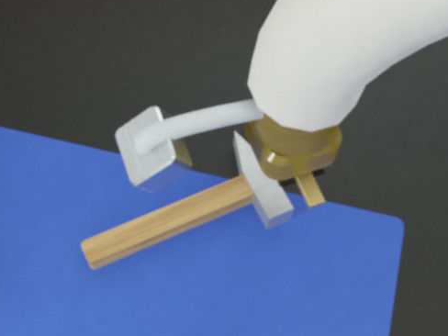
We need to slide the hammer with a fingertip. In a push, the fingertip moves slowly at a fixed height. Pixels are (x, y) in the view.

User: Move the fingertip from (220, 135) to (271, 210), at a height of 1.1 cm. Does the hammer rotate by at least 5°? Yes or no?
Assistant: No

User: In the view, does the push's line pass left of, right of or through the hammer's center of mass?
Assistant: Through it

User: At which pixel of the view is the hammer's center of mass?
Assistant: (251, 188)

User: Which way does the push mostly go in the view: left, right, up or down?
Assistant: down
